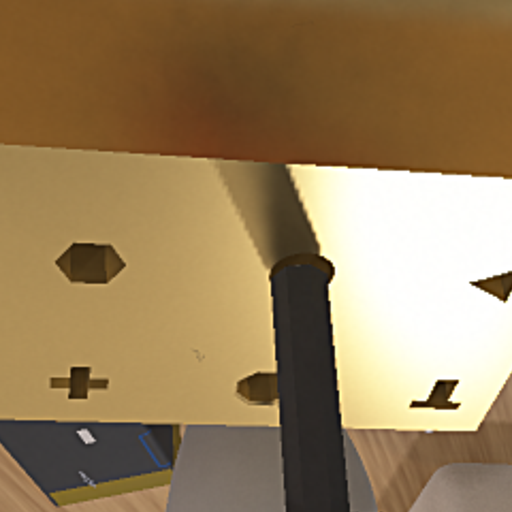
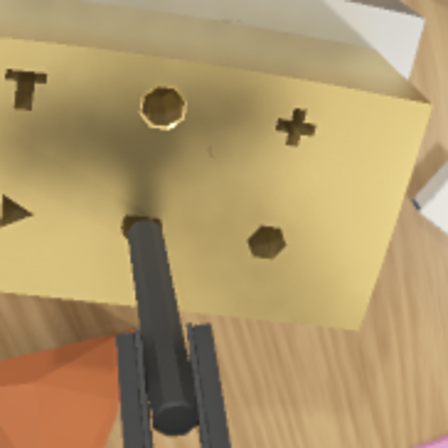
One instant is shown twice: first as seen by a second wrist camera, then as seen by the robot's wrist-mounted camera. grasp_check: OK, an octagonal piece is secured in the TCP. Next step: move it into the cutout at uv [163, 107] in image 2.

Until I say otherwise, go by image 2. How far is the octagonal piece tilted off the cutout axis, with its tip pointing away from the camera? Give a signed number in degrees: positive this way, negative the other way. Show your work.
If it were straight, the octagonal piece would be seen about 28° from end-on
It's seen about 31° from end-on
Its tail end leans 31 - 28 = 3° further from the camera, so its tip points nearer to the camera
Answer: -3
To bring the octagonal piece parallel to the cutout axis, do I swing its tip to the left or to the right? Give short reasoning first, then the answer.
Tip at (144,234)
50 mm back along its center line: (170,386)
If it were straight, that would be at (160,378)
The difference has a component of 8.9 px to the right
At about 6.03 px/mm, that's 8.9 / 6.03 = 1.5 mm
Its tail end leans asin(1.5 / 50) = 2° that way, so its tip points to the left
Answer: Right
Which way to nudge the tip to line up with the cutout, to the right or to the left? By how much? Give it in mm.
7.6 mm right
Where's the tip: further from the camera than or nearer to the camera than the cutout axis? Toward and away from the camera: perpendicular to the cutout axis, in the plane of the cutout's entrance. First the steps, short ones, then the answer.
Image 2: tip at (144,234), cutout at (163,107)
Image 1: tip at (299,281), cutout at (265,389)
Let g be the gap along the axis, d the offset away from image 2's camera, and s the offset to the right in image 2
s ≈ -7.6 mm
In image 2 it looks 25.7 mm out along the axis: 0.34 g + 0.94 d + 0.06 s = 25.7
In image 1 it looks -13.6 mm out along the axis: 0.84 g - 0.55 d + 0.03 s = -13.6
Solving: g = 1.9 mm, d = 27.2 mm
Answer: Further
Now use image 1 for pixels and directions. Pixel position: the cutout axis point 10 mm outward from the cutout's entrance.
(270,445)
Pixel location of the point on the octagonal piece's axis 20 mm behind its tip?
(309,406)
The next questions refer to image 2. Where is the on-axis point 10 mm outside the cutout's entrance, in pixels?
(166,125)
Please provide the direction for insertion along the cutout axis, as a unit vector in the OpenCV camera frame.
[-0.04, -0.56, 0.83]
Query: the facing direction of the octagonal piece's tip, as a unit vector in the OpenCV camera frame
[-0.08, -0.59, 0.80]
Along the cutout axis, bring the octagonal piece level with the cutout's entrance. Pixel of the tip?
(144,230)
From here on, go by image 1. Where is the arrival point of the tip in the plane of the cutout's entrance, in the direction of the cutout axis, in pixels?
(298,270)
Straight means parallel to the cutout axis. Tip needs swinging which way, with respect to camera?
Toward the camera.
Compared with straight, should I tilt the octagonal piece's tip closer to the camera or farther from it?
Closer to the camera.
